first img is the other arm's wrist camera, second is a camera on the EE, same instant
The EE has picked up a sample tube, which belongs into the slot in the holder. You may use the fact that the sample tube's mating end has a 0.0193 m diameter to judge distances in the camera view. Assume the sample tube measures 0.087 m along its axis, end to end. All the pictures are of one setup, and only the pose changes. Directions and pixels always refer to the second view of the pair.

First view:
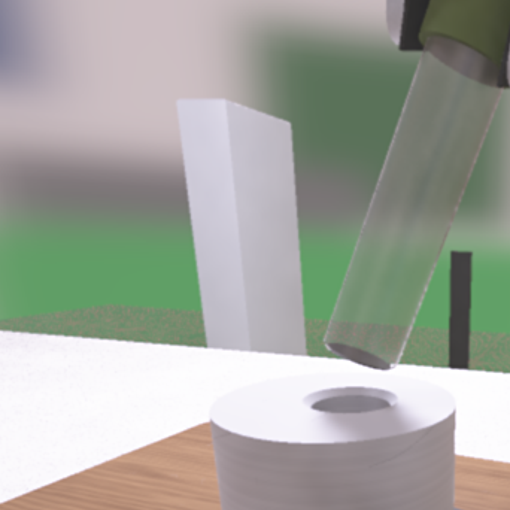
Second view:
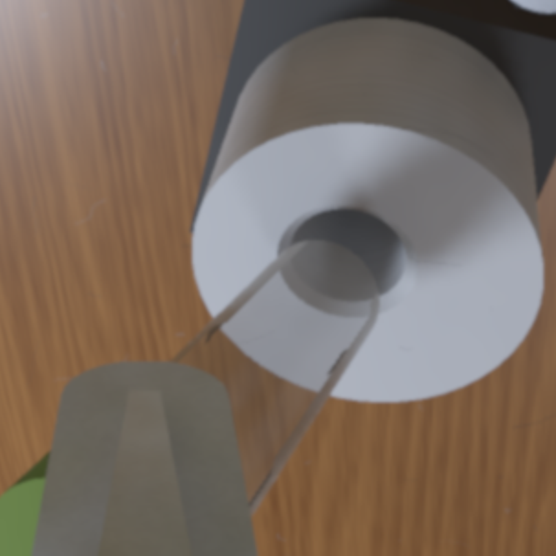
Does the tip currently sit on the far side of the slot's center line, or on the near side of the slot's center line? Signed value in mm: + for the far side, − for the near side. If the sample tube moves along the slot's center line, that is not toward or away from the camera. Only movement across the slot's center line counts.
-0.9
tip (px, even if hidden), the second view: (323, 294)
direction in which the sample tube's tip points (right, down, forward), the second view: [0.41, -0.17, 0.89]

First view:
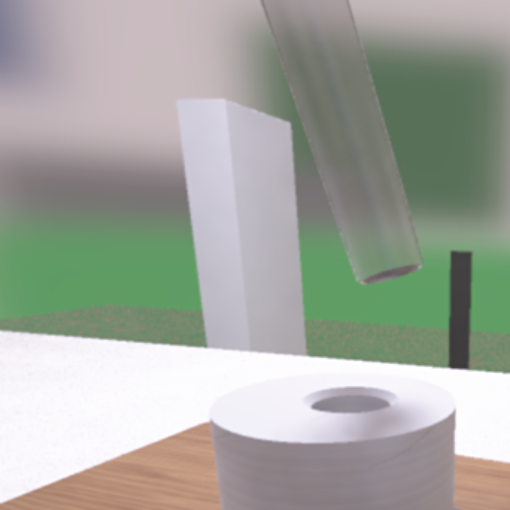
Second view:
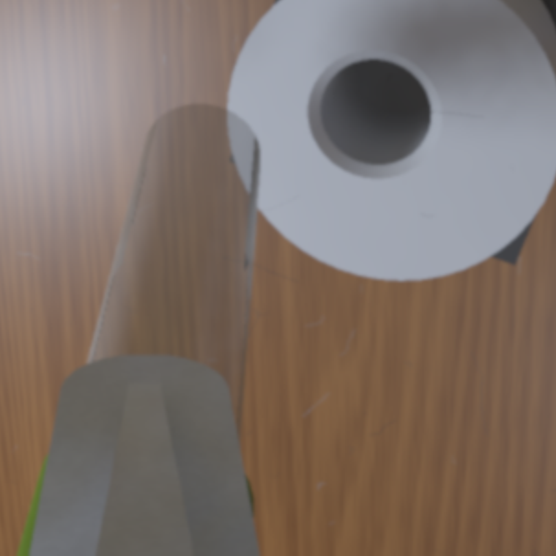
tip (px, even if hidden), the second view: (202, 152)
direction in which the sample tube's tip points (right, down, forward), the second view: [0.13, -0.47, 0.87]
